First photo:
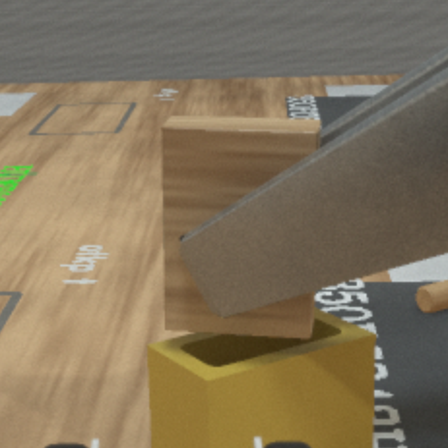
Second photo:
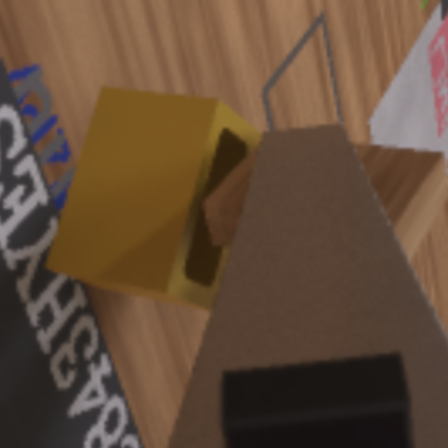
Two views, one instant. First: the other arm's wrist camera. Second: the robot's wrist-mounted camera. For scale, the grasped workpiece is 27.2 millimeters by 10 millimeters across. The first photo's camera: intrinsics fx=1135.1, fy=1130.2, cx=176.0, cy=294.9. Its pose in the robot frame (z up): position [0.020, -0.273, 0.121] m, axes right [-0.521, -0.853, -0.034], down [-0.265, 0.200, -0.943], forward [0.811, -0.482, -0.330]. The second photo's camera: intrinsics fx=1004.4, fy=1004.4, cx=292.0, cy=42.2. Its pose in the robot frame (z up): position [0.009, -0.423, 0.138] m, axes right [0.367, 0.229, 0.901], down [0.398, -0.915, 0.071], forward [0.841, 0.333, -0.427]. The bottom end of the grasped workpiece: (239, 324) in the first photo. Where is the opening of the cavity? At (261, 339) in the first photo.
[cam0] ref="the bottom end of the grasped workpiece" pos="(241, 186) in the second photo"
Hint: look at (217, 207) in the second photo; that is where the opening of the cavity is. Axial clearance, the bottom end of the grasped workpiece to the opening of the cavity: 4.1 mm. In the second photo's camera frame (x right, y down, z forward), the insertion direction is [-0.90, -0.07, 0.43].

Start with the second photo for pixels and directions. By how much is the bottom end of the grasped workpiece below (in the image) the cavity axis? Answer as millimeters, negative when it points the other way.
-4.8

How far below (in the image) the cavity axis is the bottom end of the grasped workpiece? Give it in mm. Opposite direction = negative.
-4.8

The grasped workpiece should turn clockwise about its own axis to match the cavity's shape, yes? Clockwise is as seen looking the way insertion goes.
no

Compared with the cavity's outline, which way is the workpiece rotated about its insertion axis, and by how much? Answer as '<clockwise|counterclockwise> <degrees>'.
clockwise 41.7

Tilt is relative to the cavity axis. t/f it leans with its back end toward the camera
true

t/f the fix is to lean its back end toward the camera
false
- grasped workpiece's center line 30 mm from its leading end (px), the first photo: (241, 170)
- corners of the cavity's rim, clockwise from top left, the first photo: (175, 346), (304, 313), (346, 332), (213, 368)
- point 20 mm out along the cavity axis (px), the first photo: (260, 239)
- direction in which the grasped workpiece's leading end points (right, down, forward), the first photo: [0.01, 0.93, 0.36]
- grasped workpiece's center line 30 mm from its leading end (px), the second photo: (380, 206)
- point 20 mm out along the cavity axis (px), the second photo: (308, 221)
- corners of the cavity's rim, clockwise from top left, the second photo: (222, 124), (249, 145), (212, 289), (181, 276)
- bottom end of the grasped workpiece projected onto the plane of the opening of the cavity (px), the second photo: (223, 183)
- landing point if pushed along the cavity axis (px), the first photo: (240, 344)
